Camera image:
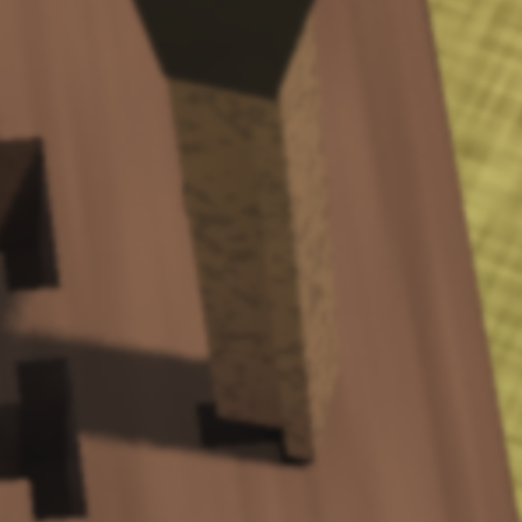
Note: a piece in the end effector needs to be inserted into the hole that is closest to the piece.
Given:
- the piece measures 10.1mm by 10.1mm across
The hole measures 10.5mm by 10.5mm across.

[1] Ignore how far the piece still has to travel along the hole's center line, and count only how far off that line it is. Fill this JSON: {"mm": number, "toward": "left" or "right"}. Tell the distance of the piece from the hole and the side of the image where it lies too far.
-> {"mm": 2.0, "toward": "right"}
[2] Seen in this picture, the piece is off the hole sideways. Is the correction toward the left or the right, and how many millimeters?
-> Toward the left, 2.0 mm
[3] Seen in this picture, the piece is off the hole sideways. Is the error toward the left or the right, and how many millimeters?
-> Toward the right, 2.0 mm
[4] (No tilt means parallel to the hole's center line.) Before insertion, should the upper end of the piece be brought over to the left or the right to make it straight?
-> right
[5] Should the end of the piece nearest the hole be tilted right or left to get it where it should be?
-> left
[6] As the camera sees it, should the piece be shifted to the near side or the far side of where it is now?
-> the near side
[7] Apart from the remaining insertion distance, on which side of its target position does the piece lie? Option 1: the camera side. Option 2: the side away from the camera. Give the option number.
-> 2
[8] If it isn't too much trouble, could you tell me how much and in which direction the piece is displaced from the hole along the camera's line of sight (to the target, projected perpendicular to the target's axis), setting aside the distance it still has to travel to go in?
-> 0.7 mm away from the camera
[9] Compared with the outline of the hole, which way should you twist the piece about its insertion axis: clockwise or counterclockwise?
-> Twist it counterclockwise.
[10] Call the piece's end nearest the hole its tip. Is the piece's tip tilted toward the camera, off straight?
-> No.
